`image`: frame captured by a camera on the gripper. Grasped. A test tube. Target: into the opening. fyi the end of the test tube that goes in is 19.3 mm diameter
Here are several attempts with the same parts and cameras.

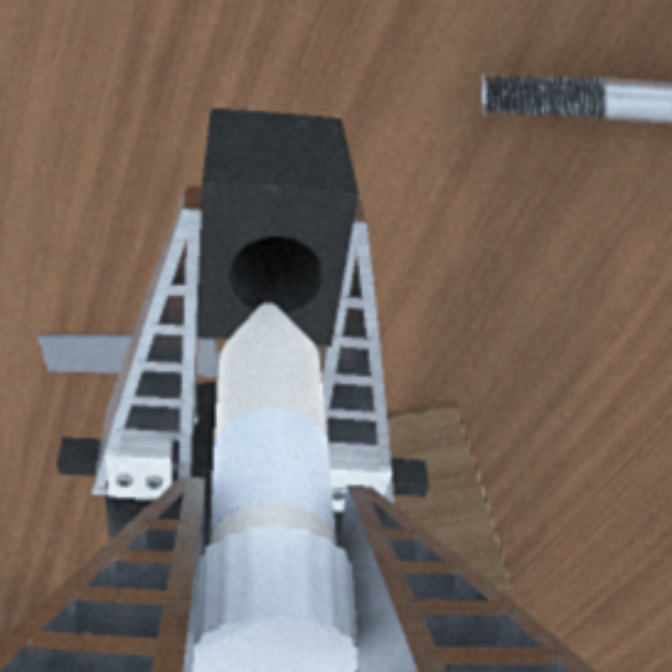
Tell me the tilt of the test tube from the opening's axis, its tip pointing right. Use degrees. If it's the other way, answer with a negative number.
0
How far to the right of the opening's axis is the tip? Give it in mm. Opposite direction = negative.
-1.8
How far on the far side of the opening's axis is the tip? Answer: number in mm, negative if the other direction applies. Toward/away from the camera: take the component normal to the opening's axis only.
+5.2
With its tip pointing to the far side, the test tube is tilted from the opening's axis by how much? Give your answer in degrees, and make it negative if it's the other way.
+2
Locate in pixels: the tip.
[268, 313]
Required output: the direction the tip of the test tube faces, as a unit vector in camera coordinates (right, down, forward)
[0.04, -0.72, 0.69]

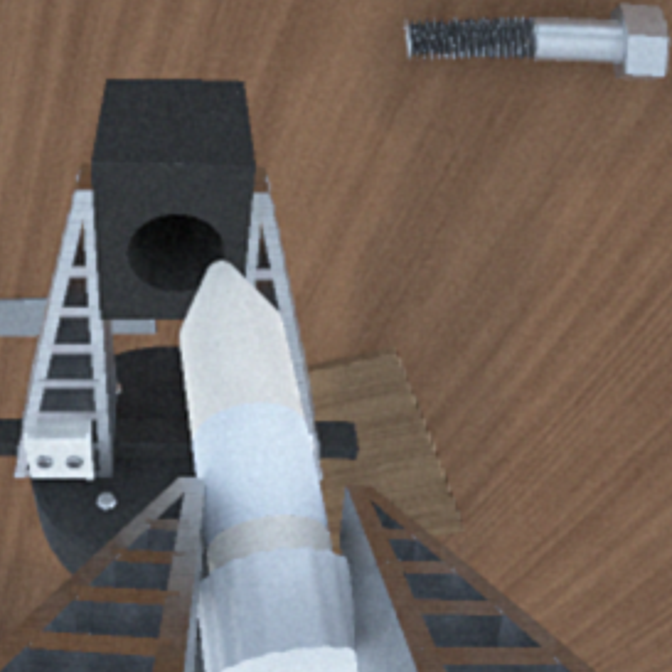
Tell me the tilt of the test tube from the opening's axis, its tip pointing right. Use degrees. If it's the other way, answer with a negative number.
-5
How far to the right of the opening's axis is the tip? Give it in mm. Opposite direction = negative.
+8.7
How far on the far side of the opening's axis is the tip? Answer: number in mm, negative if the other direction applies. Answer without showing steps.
+0.9
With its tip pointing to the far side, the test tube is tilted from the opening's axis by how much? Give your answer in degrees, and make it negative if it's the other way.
-5
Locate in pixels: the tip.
[220, 270]
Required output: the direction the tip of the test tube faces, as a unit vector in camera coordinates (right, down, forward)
[-0.11, -0.84, 0.52]

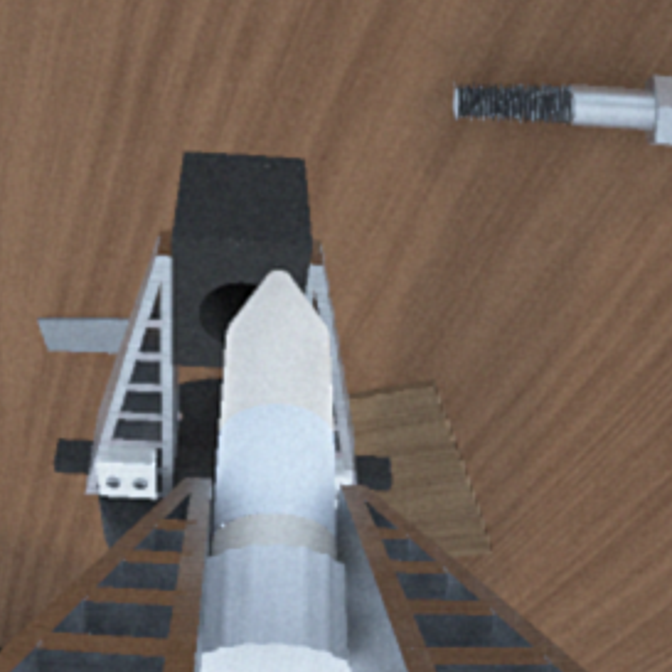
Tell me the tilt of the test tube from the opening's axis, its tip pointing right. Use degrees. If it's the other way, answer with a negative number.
+1
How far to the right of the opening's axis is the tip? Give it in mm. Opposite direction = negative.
+8.2
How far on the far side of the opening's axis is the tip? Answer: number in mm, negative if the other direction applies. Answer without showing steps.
-23.2
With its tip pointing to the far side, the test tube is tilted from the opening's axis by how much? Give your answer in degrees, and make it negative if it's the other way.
-3
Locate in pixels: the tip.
[278, 279]
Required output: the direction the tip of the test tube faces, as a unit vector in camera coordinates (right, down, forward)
[0.06, -0.82, 0.56]

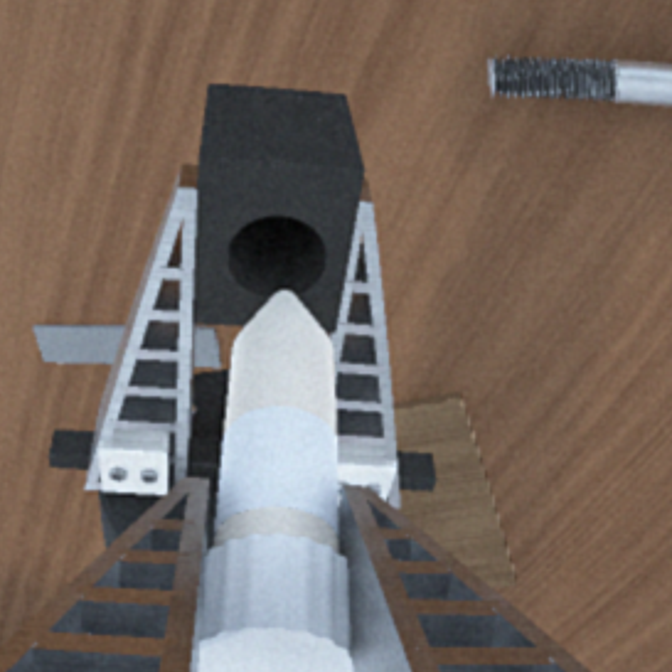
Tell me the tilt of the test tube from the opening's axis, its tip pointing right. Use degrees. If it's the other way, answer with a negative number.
+2
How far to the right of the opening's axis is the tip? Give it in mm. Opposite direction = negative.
+1.2
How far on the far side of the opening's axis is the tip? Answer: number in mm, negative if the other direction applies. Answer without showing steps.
+10.1
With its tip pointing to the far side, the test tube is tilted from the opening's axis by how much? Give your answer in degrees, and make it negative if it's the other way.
-1
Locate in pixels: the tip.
[284, 299]
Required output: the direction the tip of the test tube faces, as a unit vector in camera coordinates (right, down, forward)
[0.08, -0.77, 0.64]

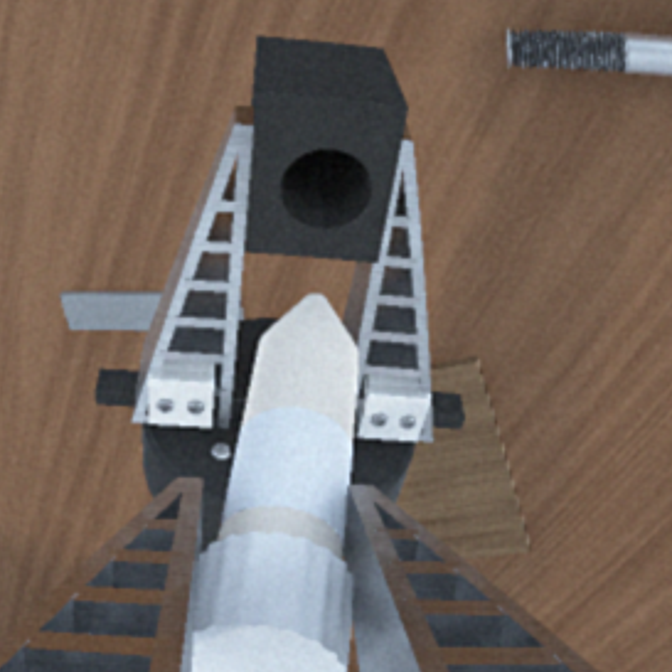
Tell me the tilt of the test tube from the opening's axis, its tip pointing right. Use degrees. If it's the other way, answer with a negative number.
+8
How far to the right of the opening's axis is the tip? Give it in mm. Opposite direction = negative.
-5.0
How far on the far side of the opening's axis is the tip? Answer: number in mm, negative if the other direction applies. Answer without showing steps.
+14.8
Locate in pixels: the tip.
[315, 302]
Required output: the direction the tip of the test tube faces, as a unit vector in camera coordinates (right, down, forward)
[0.18, -0.76, 0.63]
